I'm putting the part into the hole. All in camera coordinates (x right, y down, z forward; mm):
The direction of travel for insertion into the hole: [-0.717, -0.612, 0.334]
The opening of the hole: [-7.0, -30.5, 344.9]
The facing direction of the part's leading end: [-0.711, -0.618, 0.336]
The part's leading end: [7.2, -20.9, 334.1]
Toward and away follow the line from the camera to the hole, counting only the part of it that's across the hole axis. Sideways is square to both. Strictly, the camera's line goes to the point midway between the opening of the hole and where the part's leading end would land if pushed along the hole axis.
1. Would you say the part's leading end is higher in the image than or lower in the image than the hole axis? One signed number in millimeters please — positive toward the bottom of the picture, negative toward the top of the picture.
-2.2
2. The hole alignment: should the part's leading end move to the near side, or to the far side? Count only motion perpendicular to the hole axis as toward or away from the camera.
Far side
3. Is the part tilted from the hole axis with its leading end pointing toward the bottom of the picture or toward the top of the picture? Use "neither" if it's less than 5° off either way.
neither
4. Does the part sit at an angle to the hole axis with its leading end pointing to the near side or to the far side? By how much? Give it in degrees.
0.2° to the far side
